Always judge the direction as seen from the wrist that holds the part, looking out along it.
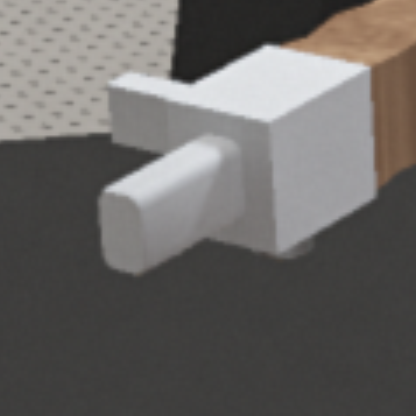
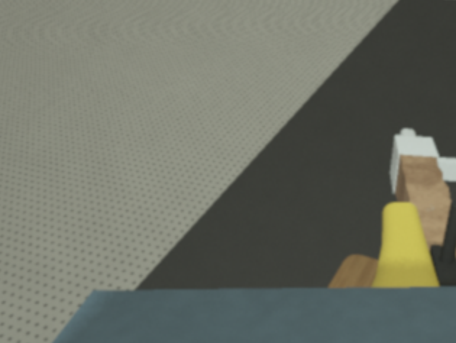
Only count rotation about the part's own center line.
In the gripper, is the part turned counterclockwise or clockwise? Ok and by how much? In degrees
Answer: Clockwise, 5 deg

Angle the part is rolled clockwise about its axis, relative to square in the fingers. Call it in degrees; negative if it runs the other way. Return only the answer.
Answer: 5
